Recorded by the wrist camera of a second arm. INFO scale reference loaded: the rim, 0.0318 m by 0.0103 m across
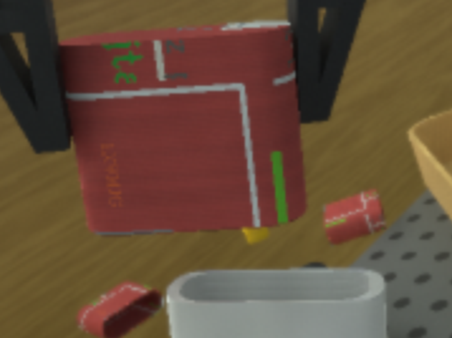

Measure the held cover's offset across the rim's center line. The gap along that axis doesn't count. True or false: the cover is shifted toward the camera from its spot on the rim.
False
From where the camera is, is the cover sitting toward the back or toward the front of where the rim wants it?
back
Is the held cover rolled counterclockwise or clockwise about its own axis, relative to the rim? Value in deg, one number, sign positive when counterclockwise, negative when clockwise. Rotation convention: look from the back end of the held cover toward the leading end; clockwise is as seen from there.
+2
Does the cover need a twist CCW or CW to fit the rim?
It needs a 2° twist CW.
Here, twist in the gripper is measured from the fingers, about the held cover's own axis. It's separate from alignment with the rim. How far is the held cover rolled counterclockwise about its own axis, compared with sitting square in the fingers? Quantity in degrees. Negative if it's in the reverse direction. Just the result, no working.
-16
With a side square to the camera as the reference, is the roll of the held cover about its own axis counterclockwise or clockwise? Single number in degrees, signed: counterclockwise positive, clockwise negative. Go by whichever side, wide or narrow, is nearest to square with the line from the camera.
-15
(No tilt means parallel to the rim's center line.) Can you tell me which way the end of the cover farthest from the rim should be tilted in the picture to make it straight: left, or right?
Right
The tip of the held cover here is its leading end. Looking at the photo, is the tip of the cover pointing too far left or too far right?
It's pointing too far right.
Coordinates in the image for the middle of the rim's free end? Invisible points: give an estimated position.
[275, 285]
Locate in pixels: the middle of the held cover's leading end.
[198, 216]
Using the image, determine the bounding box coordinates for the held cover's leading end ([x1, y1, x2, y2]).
[88, 197, 306, 236]
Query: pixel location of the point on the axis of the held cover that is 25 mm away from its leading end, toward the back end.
[178, 60]
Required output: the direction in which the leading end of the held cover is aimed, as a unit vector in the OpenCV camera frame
[0.08, 0.97, 0.24]
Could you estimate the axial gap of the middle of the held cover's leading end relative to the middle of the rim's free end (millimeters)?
6.9 mm
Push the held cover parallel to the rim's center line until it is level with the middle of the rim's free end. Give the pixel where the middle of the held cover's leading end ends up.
[202, 256]
